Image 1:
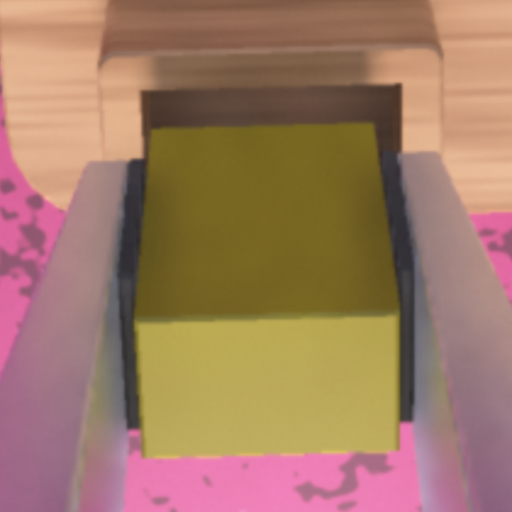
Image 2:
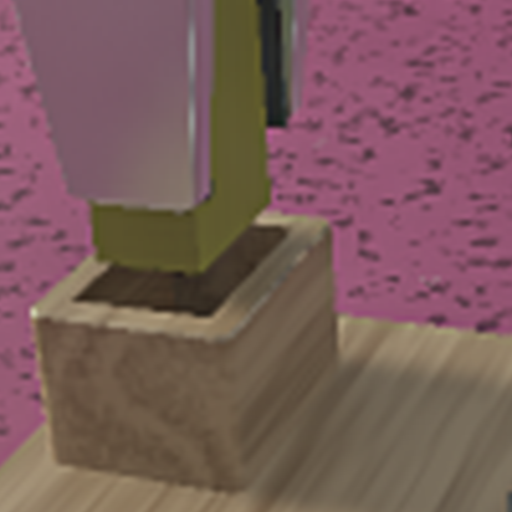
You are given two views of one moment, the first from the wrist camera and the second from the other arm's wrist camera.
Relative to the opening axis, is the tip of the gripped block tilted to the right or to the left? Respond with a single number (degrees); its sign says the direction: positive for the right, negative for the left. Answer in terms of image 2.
0
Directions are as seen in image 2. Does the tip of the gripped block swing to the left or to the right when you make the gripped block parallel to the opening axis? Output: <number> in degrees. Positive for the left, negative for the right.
0
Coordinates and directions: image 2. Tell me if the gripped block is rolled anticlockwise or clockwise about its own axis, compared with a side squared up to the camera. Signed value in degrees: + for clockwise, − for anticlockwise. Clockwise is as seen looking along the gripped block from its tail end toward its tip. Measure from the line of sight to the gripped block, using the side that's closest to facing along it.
27
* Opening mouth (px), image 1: (273, 168)
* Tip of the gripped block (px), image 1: (264, 186)
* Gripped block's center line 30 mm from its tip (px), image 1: (268, 373)
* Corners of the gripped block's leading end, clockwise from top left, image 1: (151, 127), (373, 121), (373, 244), (157, 250)
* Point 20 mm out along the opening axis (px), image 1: (277, 281)
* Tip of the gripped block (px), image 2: (186, 233)
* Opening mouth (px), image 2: (186, 262)
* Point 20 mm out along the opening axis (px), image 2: (170, 106)
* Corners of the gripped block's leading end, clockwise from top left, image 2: (95, 264), (173, 194), (272, 204), (201, 277)
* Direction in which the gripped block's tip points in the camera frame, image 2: [0.07, 0.90, 0.42]
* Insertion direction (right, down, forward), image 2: [0.07, 0.90, 0.42]
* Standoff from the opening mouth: 0.0034 m
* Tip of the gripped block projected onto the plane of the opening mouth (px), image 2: (189, 259)
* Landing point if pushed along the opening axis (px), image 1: (263, 168)
